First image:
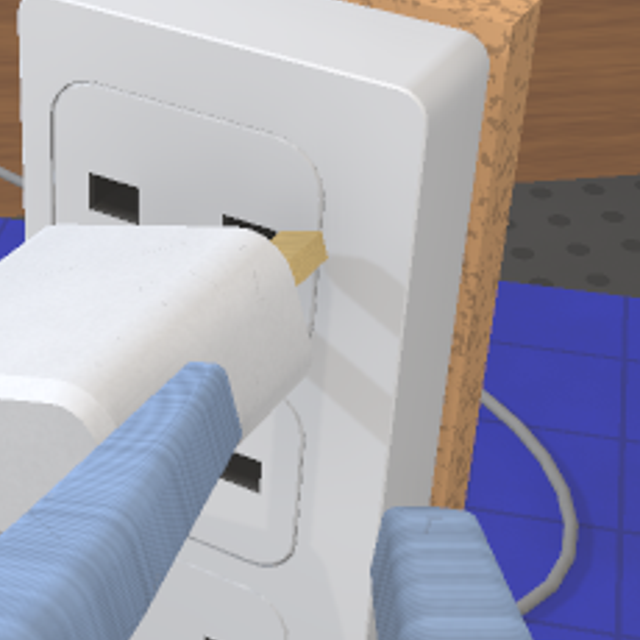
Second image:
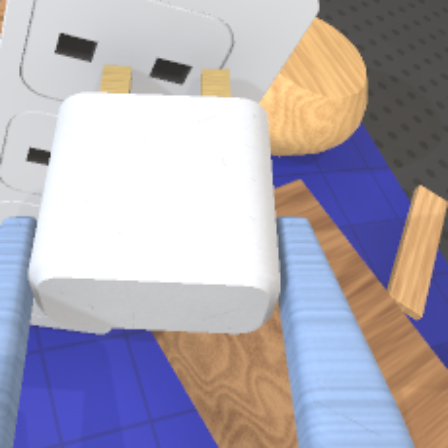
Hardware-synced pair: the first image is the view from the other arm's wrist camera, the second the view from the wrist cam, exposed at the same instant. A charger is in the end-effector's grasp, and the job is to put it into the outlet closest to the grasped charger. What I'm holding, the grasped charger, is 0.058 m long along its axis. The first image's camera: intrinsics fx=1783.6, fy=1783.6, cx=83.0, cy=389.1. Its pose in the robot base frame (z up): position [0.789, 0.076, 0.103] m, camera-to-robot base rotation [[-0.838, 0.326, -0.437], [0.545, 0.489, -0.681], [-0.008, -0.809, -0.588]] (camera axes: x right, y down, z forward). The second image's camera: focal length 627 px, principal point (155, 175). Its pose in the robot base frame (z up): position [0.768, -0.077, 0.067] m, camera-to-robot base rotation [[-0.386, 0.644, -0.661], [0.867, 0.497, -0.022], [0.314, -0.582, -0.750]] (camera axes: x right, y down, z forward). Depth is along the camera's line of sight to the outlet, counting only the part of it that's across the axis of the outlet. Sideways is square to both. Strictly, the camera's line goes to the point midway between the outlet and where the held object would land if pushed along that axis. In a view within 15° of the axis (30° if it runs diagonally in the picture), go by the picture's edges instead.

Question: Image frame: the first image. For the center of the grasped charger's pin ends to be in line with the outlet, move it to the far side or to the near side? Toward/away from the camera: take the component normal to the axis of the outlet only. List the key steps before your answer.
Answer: The first image: tip at (239, 241), outlet at (179, 219)
The second image: tip at (166, 72), outlet at (124, 59)
Let g be the gap along the axis, d the offset away from the first image's camera, and s the offset downward in the first image
s ≈ 7.6 mm
In the first image it looks -4.4 mm out along the axis: 0.67 g + 0.75 d - 0.02 s = -4.4
In the second image it looks 9.7 mm across the axis (right is positive): -0.8 d + 0.61 s = 9.7
Solving: g = 0.7 mm, d = -6.3 mm
So: Far side
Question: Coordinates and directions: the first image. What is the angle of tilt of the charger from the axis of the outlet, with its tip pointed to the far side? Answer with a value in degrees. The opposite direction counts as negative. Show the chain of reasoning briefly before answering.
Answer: Tip at (239, 241)
50 mm back along its center line: (20, 429)
If it were straight, that would be at (33, 425)
The difference has a component of 12.5 px to the far side
At about 5.41 px/mm, that's 12.5 / 5.41 = 2.3 mm
Its back end leans asin(2.3 / 50) = 3° that way, so its tip points to the near side
So: -3
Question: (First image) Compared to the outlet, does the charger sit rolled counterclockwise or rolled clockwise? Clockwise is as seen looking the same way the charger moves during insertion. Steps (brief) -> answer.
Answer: Across its tip, its midline runs from (235, 228) to (242, 254)
Matched to the outlet, that would run from (239, 228) to (238, 253)
So it's rolled about 18° counterclockwise
So: Counterclockwise
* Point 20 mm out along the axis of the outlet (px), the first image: (102, 284)
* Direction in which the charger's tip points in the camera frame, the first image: [0.58, -0.51, 0.64]
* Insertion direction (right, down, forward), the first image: [0.55, -0.49, 0.67]
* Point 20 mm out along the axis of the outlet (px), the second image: (120, 126)
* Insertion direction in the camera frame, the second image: [0.00, -0.79, 0.61]
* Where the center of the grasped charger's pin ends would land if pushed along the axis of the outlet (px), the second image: (166, 70)
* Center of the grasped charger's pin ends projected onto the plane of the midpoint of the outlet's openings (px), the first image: (241, 238)
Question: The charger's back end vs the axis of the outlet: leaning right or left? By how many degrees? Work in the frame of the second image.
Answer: Left, 3 degrees
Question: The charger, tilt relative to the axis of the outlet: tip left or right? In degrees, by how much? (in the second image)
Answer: Right, 3 degrees
